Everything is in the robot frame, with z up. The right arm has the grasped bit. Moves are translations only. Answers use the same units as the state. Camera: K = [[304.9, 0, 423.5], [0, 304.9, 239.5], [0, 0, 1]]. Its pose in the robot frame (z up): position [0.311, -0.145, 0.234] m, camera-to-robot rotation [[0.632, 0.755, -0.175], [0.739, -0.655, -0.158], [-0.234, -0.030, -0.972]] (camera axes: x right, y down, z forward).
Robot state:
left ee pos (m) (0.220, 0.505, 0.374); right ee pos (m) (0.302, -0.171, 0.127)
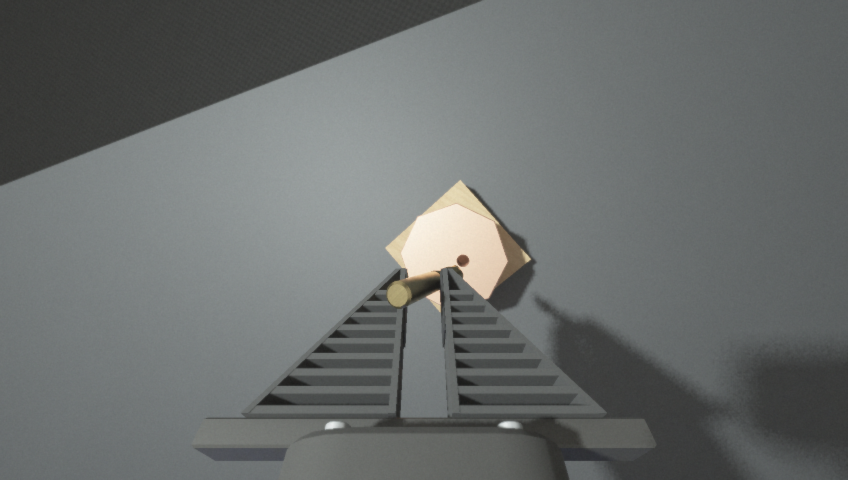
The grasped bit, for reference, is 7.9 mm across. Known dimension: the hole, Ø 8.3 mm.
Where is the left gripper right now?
(0.220, 0.505, 0.374)

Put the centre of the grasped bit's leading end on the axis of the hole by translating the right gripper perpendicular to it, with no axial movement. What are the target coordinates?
(0.302, -0.171, 0.127)
